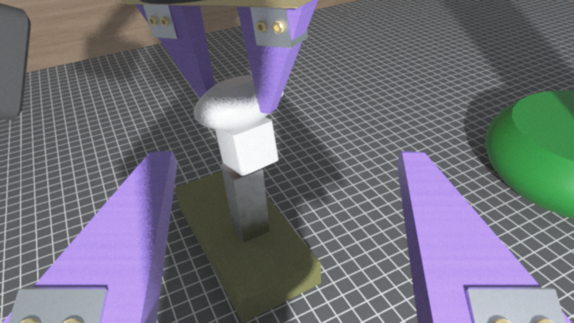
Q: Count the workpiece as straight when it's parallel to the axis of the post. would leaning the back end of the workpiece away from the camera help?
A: no
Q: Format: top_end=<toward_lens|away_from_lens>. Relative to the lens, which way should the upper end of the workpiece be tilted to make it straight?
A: top_end=toward_lens
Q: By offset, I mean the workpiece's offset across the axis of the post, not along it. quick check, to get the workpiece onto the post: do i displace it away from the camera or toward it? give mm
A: away from the camera, 4 mm
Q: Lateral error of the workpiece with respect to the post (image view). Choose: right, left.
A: Right
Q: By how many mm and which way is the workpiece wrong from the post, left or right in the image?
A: 5 mm right
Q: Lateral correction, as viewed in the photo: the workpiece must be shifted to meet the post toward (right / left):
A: Left
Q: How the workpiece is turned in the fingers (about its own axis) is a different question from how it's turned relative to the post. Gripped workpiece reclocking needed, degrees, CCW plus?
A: +21°
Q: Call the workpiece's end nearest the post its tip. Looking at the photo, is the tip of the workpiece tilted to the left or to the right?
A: To the right.
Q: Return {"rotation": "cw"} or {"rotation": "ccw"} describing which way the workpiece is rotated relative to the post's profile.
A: {"rotation": "ccw"}
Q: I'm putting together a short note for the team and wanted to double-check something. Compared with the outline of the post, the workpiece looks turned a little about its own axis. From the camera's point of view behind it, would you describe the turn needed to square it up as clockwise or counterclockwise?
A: Clockwise
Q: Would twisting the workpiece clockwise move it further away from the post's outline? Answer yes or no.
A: No
